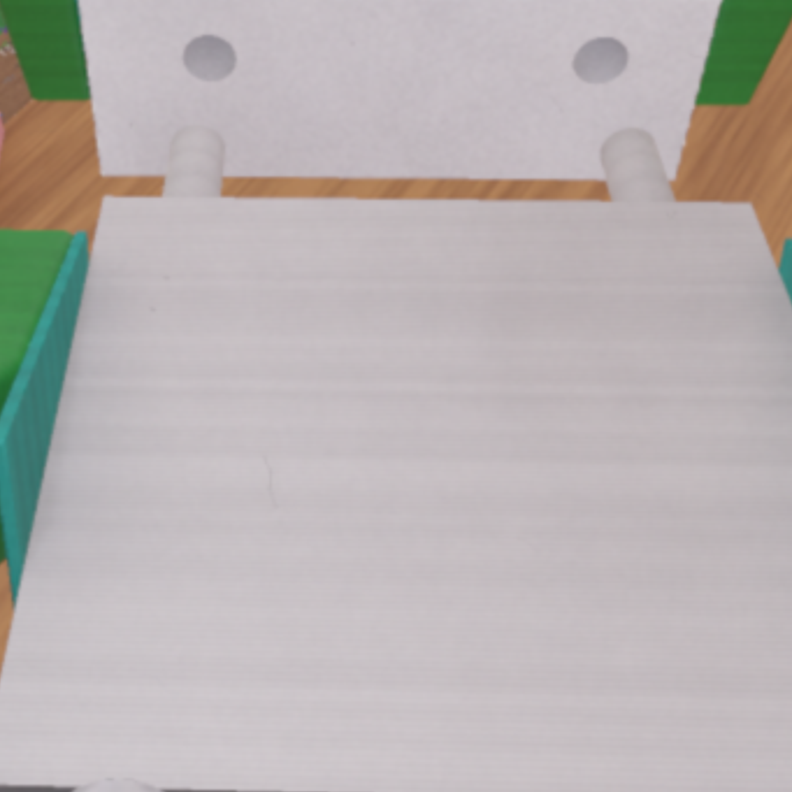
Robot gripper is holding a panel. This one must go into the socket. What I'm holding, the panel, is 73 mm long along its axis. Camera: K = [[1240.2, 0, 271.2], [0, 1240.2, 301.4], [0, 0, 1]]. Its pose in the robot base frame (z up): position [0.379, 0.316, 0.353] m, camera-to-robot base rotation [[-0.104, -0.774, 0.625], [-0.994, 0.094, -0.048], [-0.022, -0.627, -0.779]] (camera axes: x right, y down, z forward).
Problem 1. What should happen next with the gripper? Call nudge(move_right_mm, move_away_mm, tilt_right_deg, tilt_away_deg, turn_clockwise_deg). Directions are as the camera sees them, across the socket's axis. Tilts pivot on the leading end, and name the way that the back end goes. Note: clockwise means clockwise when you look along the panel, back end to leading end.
nudge(0.0, 0.0, 0, 0, 0)
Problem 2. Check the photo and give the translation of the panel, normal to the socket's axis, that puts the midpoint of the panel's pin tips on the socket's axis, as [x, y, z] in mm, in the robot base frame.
[0.0, 0.0, 0.0]
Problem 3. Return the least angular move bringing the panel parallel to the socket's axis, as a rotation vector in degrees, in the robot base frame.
[0, 0, 0]
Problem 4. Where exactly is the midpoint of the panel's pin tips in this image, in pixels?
(411, 145)
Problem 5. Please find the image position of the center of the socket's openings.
(404, 59)
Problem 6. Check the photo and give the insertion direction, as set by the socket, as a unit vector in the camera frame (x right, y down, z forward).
[0.03, -0.68, 0.73]
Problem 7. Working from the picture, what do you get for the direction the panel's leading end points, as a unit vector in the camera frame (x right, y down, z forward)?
[0.03, -0.68, 0.73]
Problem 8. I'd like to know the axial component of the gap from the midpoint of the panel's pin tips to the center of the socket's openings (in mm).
17 mm
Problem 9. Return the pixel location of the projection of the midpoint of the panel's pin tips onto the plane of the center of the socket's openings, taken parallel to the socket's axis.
(404, 59)
